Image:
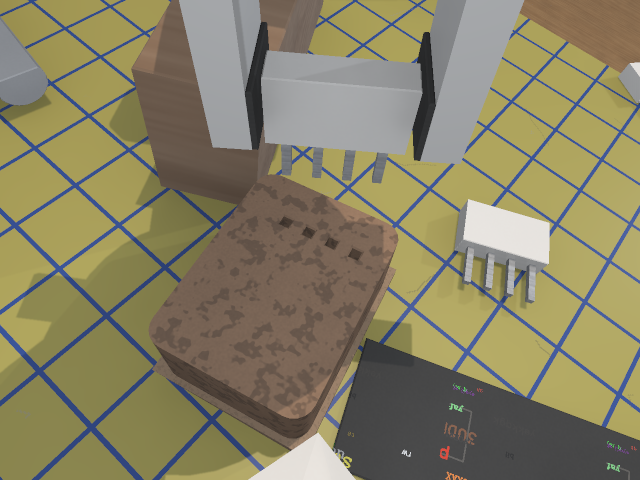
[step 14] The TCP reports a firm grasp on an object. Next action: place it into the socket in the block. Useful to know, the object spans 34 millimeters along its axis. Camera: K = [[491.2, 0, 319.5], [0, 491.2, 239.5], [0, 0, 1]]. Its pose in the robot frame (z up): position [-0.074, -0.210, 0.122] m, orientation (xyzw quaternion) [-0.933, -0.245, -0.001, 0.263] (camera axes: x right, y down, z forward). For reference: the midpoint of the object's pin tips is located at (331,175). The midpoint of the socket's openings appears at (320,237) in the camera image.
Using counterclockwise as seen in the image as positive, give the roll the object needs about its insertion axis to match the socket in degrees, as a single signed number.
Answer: -23.1
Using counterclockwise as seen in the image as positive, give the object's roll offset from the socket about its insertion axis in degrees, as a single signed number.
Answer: 23.1
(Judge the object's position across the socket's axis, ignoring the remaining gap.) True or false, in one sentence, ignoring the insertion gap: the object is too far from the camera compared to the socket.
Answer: True, it is too far from the camera.
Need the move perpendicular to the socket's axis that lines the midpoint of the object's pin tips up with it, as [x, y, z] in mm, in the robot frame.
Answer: [0.0, -3.7, 0.0]
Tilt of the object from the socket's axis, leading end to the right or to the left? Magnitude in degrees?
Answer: right, 0.5°
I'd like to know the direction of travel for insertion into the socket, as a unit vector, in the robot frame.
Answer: [0.08, 0.00, -1.00]
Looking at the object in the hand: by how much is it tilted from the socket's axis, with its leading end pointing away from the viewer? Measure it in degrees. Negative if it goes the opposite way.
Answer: -0.1
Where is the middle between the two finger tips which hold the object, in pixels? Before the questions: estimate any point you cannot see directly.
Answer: (338,118)
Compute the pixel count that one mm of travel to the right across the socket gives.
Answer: 3.3
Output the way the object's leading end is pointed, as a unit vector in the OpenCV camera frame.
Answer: [-0.05, 0.53, 0.85]
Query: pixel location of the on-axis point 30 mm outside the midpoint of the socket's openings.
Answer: (326,174)
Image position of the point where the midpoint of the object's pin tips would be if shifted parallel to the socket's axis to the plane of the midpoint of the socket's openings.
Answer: (325,228)
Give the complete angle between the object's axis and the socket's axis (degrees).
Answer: 0.6°
